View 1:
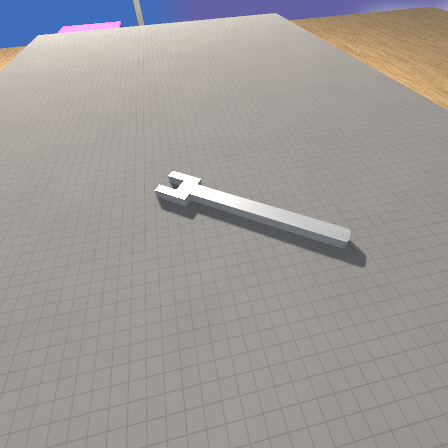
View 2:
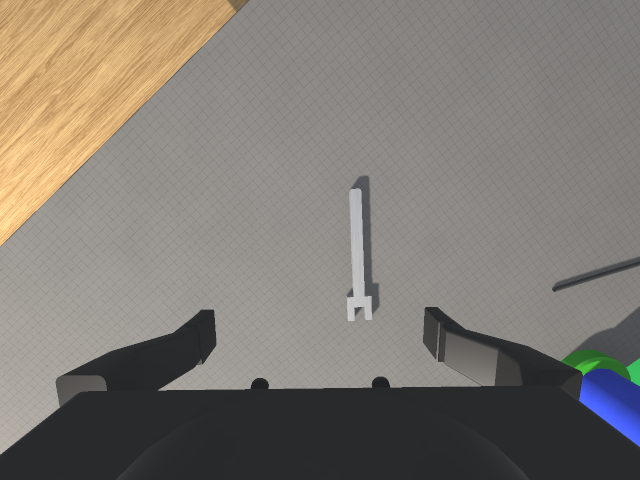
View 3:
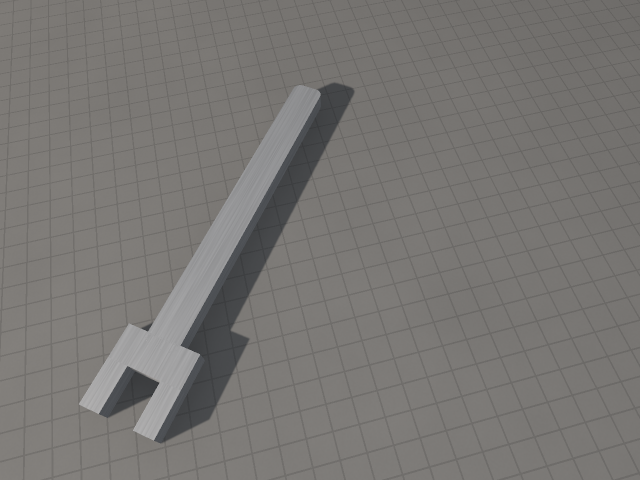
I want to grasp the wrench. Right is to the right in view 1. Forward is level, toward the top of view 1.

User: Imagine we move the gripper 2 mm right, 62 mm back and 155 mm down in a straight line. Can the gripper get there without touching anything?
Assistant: Yes.
